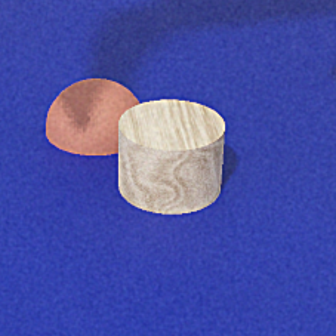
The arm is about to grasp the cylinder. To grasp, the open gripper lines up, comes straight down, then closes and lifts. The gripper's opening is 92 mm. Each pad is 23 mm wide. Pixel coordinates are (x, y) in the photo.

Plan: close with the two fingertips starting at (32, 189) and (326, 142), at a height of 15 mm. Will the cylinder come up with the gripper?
Yes
